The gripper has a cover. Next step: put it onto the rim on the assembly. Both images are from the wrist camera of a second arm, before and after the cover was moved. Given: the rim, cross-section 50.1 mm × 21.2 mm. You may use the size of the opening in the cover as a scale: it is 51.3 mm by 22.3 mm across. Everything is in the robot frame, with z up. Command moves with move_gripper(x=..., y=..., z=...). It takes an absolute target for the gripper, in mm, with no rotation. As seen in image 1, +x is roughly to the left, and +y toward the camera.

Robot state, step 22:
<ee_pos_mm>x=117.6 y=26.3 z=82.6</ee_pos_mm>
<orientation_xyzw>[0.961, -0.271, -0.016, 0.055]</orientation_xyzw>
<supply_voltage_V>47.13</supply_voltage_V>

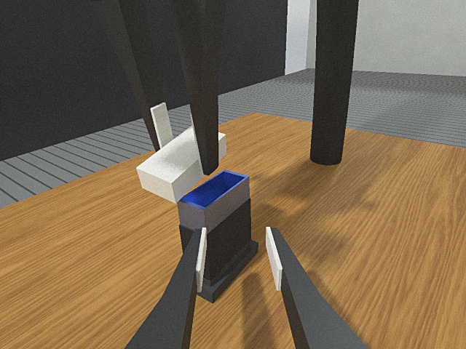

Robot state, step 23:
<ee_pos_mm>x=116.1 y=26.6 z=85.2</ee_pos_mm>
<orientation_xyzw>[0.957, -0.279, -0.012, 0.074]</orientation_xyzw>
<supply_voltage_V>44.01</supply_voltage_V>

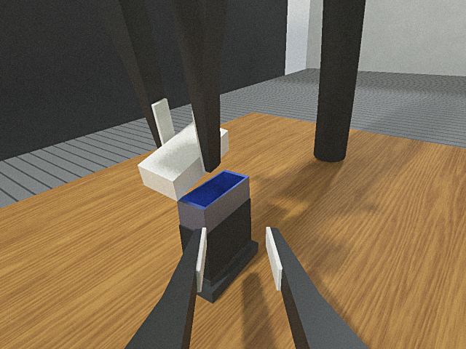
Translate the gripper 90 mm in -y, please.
move_gripper(x=116.1, y=-63.4, z=85.2)

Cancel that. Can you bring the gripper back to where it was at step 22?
move_gripper(x=117.6, y=26.3, z=82.6)
